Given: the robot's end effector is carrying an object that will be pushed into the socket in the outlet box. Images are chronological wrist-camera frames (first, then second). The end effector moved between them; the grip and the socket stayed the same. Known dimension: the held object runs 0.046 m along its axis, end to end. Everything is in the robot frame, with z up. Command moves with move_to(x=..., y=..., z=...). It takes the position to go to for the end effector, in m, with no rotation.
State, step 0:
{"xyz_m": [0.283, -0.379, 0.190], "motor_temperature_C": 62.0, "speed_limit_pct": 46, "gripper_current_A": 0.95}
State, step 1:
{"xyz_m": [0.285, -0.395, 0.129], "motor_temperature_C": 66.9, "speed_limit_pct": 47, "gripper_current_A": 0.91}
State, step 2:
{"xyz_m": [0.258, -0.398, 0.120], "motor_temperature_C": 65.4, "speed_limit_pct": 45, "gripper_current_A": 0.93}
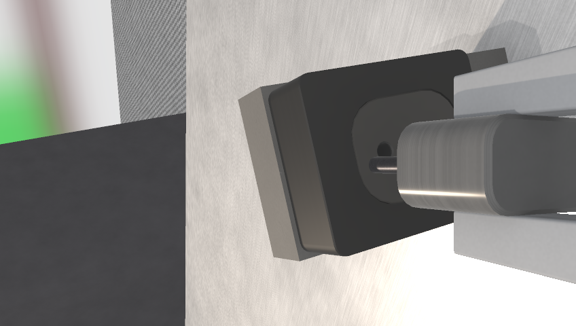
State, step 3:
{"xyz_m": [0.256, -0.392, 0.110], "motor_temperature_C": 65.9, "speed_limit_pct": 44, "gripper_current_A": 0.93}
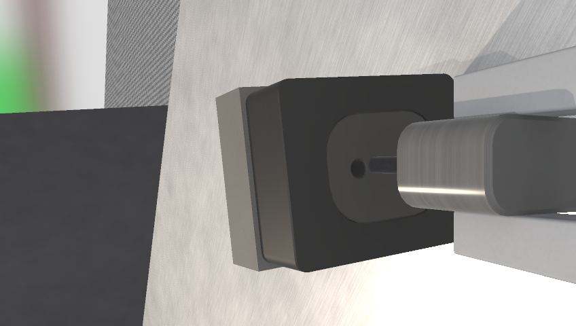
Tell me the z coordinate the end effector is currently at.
0.110 m

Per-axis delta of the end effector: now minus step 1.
[-0.029, 0.003, -0.019]
